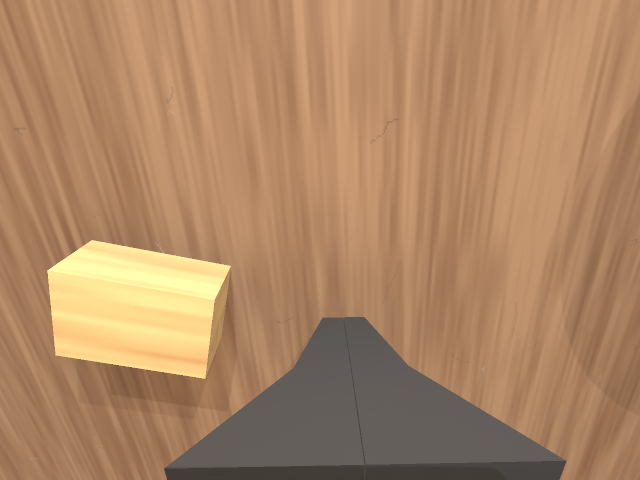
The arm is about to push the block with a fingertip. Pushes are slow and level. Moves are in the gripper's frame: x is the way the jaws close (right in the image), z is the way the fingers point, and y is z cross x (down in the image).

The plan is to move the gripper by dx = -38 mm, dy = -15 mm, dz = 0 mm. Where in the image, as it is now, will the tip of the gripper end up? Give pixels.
(205, 292)

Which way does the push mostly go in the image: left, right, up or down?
left

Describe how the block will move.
It slides, and turns counterclockwise by about 15° (seen from above).

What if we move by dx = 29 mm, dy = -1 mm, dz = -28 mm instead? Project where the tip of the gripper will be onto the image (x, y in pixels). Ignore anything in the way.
(483, 412)

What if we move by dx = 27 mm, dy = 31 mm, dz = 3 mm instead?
(422, 404)

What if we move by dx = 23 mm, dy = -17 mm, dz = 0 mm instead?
(427, 282)

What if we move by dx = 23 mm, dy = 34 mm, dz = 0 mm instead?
(413, 418)

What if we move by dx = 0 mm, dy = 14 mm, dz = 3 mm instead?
(342, 364)
